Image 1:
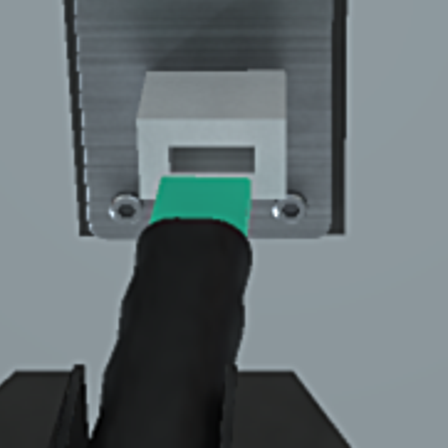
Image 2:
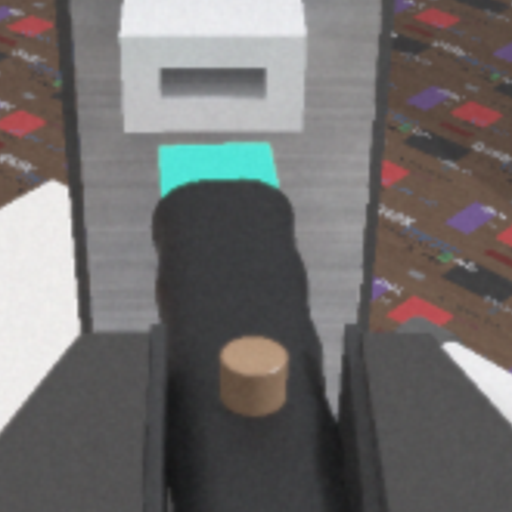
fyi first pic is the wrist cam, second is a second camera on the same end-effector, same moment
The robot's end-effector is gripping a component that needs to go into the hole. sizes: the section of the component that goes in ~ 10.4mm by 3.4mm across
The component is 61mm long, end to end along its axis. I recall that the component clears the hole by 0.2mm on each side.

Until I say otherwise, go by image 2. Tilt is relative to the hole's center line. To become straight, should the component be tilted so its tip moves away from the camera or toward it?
It should be tilted so its tip moves toward the camera.

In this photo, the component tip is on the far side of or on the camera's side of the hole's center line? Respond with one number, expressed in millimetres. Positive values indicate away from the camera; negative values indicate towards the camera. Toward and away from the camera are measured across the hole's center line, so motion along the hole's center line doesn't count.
2.3

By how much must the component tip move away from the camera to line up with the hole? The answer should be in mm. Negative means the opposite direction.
-2.3

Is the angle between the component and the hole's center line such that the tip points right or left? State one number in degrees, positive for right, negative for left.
-3

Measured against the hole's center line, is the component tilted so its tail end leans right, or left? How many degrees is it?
Right, 3°
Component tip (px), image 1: (206, 188)
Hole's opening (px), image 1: (212, 160)
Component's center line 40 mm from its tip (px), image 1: (161, 431)
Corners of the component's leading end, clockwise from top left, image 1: (163, 175), (248, 177), (249, 201), (164, 199)
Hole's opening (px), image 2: (213, 84)
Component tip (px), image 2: (214, 159)
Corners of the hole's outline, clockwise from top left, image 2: (159, 68), (267, 68), (266, 100), (160, 100)
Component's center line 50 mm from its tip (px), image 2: (258, 498)
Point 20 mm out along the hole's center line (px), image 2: (214, 187)
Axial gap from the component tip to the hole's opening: 11.2 mm
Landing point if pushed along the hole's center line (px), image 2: (213, 103)
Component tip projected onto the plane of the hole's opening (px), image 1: (211, 143)
